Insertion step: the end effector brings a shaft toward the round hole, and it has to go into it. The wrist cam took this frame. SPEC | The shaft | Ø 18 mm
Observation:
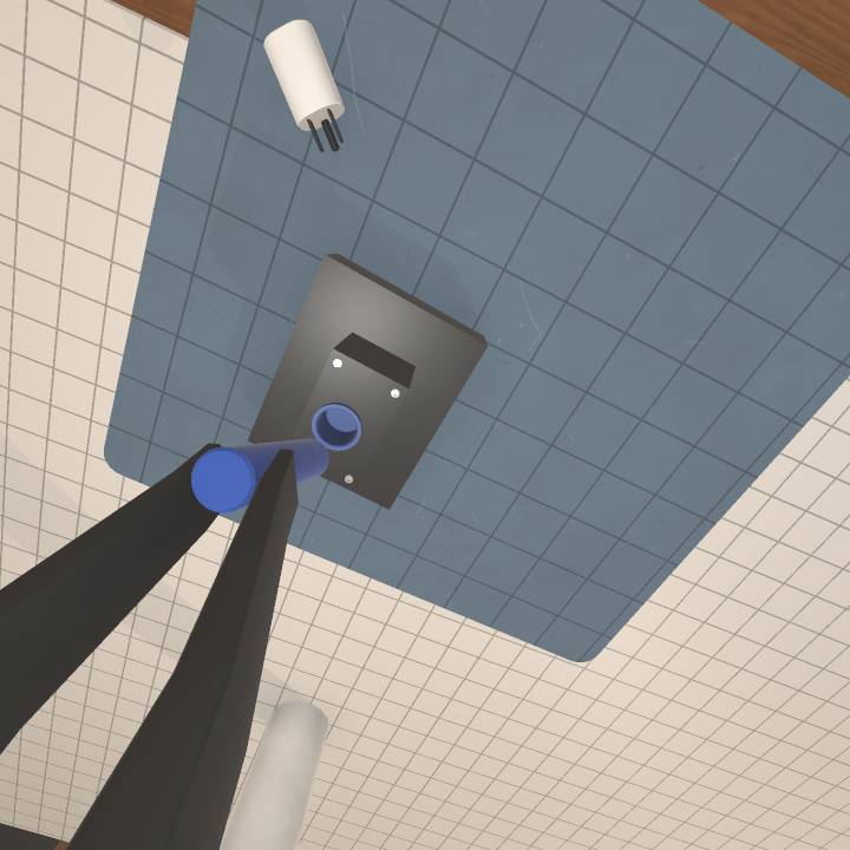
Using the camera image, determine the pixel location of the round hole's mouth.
(336, 428)

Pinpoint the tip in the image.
(310, 458)

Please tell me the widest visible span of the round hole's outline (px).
41 px

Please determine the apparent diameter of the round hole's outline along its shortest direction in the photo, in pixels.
36 px

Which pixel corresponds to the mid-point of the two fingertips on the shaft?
(254, 475)

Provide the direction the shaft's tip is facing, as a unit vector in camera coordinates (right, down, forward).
[0.04, 0.00, 1.00]

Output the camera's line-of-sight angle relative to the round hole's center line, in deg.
27°

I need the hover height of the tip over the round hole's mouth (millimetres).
46 mm

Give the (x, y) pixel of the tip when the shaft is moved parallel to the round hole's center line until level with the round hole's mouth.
(334, 421)

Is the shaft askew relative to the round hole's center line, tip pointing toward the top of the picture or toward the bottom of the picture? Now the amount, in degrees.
Down, 22°

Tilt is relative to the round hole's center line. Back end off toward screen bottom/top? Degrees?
Toward screen top, 22°

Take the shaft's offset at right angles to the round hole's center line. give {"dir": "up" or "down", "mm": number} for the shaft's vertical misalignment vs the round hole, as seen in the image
{"dir": "up", "mm": 4}

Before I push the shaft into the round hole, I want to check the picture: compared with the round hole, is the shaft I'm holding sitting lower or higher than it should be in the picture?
higher

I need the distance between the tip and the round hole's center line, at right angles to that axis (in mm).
4 mm
